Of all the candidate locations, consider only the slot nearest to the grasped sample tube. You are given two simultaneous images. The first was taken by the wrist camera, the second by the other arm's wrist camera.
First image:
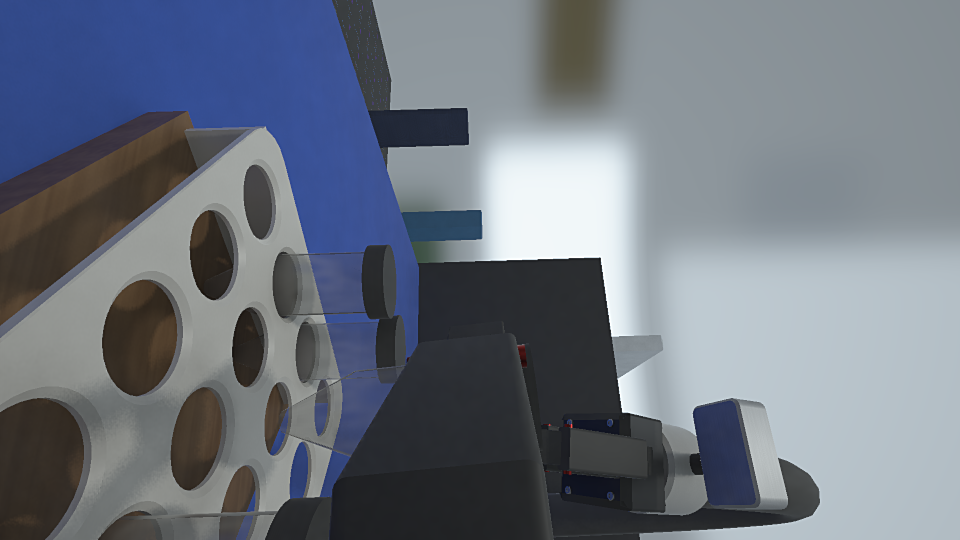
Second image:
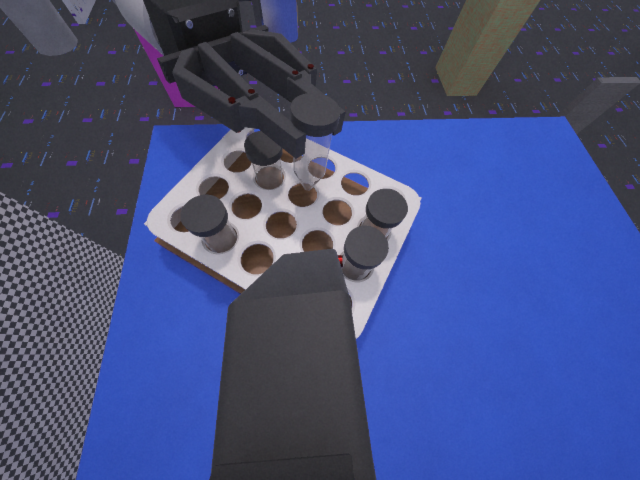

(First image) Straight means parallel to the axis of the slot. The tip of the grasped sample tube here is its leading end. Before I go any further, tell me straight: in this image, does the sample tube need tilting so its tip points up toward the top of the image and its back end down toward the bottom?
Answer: Yes
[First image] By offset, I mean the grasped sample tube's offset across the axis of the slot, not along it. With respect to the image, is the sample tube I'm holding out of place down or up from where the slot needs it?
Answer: up
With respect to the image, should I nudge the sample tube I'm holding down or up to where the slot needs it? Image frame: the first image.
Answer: down
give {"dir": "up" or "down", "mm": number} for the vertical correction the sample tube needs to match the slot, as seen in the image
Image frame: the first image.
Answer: {"dir": "down", "mm": 4}
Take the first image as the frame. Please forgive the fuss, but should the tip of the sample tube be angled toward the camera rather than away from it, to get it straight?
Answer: Yes
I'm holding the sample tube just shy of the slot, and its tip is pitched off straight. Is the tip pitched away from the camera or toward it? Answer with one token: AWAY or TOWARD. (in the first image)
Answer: AWAY
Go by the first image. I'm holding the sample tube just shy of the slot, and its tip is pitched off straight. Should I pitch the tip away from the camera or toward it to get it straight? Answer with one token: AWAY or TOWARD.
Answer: TOWARD
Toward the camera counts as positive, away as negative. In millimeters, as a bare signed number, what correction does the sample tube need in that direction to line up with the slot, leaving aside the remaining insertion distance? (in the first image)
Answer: 7
